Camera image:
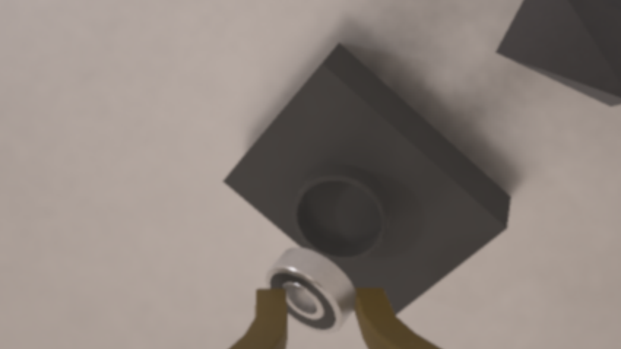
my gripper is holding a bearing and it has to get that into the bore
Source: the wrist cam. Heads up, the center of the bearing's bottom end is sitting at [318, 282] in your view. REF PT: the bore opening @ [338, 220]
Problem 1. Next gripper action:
Tilt the bearing's rear end 12° right and 22° to the near side, pivoting on its leading end. Shift the bearing 2.0 mm left and 4.2 mm to the near side. Then slide it straight in.
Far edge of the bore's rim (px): [323, 252]
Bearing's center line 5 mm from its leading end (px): [305, 297]
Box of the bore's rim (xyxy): [296, 181, 381, 257]
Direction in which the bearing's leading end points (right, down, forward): [0.58, -0.67, 0.47]
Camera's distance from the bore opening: 18.4 cm
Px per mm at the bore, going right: 4.2
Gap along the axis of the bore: 20.4 mm
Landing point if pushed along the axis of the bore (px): [339, 236]
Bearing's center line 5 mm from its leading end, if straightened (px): [312, 294]
